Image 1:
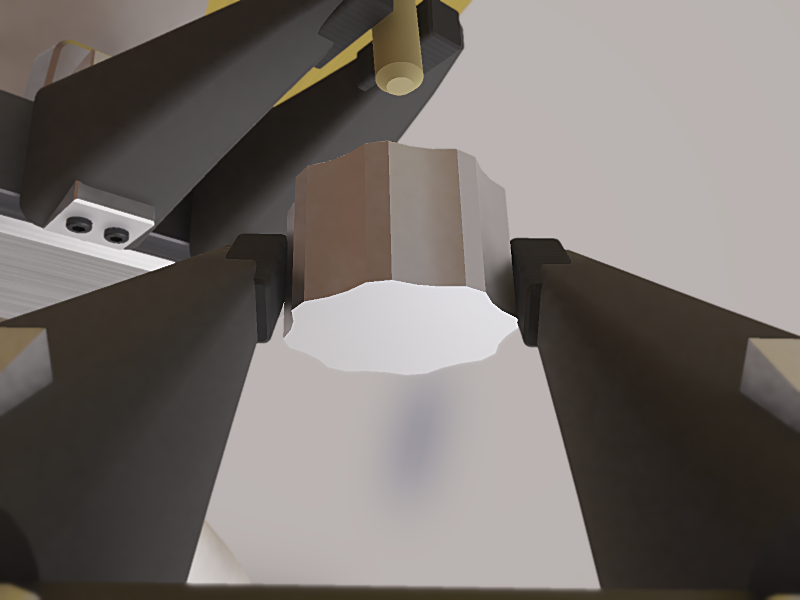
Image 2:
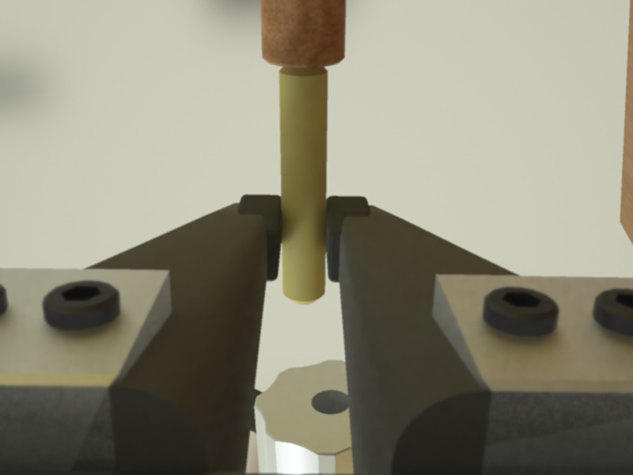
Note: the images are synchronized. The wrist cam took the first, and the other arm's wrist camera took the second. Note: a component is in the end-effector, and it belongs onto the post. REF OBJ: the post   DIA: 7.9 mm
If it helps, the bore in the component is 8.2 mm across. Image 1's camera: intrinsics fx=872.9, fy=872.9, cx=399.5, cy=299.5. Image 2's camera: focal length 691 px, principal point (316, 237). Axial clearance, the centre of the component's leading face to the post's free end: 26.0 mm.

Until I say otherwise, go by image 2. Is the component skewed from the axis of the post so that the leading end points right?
no
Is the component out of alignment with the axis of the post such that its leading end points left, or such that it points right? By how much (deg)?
left, 2°
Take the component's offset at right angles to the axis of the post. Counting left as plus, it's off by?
-5.5 mm
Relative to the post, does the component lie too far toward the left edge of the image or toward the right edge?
It lies too far toward the right edge.
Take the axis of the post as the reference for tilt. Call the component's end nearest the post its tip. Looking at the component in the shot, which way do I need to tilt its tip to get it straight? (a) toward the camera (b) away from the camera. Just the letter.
a
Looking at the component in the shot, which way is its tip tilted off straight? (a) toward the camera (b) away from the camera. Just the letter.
b
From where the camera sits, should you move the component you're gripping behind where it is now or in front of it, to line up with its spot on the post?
In front
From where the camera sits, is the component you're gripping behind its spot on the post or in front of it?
Behind
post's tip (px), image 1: (400, 86)
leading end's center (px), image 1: (396, 204)
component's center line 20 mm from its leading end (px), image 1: (399, 331)
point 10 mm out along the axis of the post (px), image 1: (404, 136)
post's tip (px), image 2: (304, 298)
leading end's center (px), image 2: (331, 401)
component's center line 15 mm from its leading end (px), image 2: (332, 459)
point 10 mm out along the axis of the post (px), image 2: (304, 343)
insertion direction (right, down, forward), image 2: [0.01, -0.90, -0.43]
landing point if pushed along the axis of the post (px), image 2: (333, 291)
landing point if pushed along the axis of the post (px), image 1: (384, 64)
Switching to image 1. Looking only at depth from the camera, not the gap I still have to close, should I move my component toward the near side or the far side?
Toward the far side.
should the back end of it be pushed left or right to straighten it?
right
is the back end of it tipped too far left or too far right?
left
